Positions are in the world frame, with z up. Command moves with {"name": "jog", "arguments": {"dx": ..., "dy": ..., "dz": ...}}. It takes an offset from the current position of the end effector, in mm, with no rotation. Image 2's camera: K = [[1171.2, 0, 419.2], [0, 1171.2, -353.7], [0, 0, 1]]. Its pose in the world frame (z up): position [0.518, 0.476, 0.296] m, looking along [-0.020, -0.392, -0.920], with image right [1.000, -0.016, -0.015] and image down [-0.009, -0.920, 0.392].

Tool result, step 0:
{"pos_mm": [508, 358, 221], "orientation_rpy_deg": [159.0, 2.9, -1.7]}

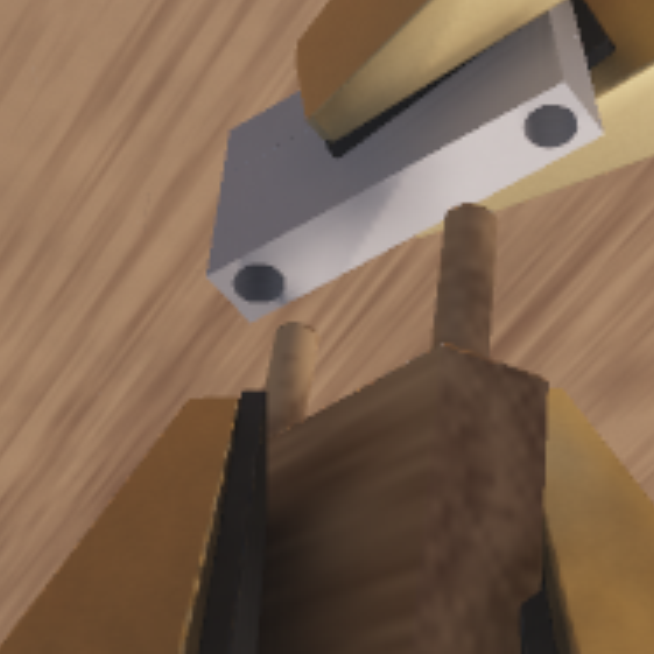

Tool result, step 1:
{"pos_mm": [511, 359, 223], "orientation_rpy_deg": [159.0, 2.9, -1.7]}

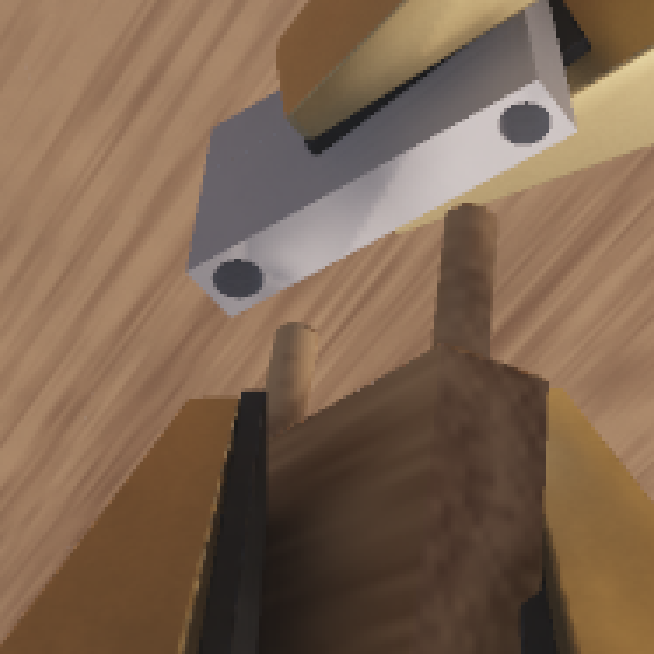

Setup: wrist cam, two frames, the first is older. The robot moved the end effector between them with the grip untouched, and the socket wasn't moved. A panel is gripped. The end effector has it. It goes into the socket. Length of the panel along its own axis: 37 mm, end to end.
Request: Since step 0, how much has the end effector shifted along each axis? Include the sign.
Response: [3, 1, 2]

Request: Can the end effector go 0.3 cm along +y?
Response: {"name": "jog", "arguments": {"dx": 0, "dy": 3, "dz": 0}}
